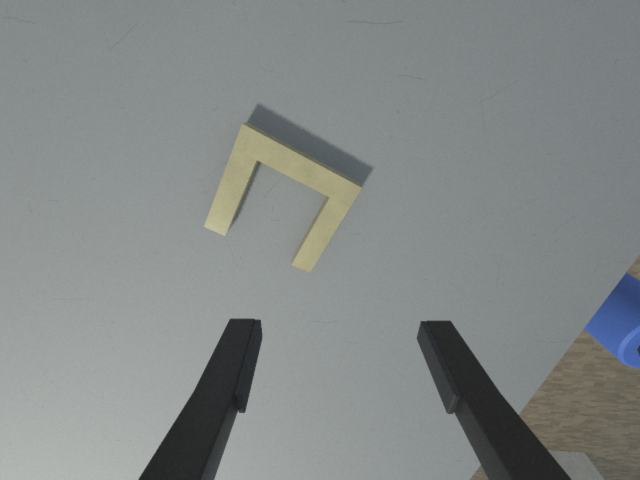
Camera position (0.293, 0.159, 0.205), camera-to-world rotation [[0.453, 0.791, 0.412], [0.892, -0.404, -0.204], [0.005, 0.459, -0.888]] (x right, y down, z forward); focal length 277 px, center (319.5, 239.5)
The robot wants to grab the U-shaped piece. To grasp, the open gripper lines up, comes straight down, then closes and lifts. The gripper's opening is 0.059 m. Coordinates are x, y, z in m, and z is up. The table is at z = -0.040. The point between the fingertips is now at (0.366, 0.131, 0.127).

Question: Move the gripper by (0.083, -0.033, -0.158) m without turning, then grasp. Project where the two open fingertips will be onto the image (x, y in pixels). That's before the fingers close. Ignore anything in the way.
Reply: (306, 277) and (363, 278)

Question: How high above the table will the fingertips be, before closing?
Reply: 0.009 m

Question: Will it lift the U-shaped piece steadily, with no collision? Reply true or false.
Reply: false
